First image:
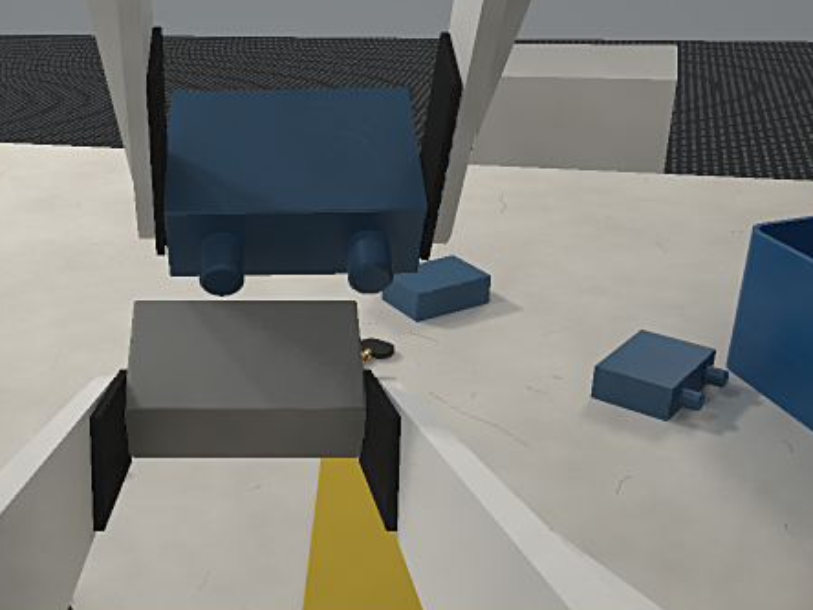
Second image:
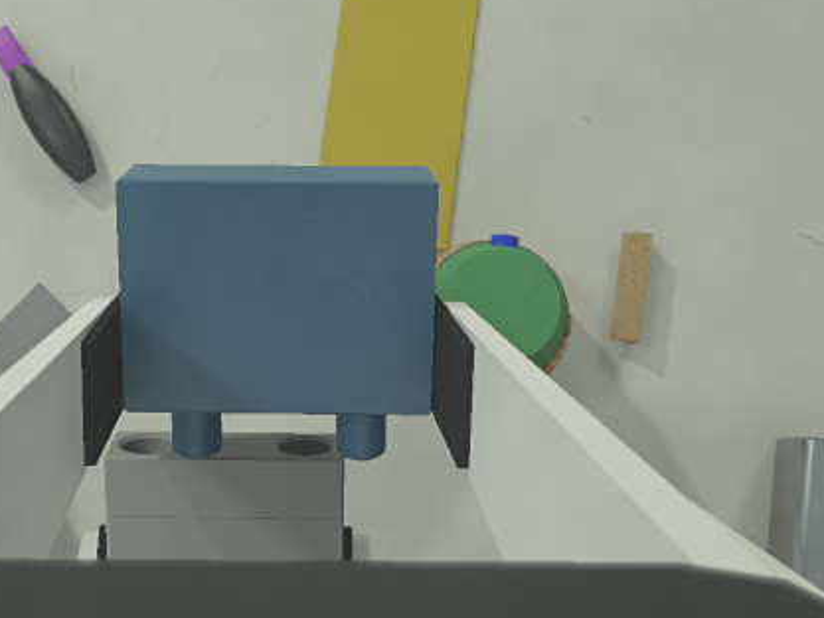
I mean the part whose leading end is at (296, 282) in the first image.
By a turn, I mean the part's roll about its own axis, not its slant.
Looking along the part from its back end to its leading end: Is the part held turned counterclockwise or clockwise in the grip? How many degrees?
1.8 deg clockwise
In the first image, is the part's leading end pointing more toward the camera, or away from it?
Toward
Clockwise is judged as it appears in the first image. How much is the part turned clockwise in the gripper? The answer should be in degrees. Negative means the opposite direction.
-1.8
